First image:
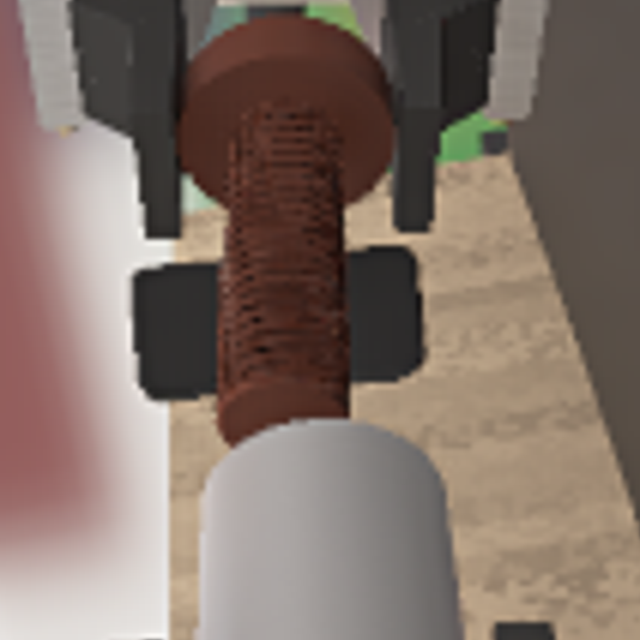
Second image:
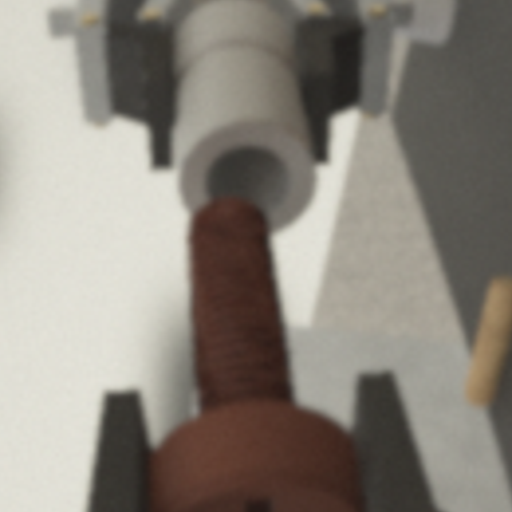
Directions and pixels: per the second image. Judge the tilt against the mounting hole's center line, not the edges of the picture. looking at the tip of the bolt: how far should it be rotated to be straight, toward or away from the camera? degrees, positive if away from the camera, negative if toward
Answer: +8°
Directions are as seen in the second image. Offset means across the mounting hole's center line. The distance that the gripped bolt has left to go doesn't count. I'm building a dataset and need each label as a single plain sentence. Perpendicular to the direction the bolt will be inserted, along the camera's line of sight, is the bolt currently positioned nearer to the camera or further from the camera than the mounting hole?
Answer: It is positioned further from the camera.
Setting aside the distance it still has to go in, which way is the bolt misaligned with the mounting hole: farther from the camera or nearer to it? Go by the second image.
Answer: Farther
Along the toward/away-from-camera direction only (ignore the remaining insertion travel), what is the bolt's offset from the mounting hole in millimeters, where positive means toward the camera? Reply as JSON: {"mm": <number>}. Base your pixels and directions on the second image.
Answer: {"mm": -3.0}
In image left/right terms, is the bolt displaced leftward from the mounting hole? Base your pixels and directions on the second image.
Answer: Yes
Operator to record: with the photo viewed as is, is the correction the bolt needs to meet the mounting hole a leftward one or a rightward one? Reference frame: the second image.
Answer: Rightward
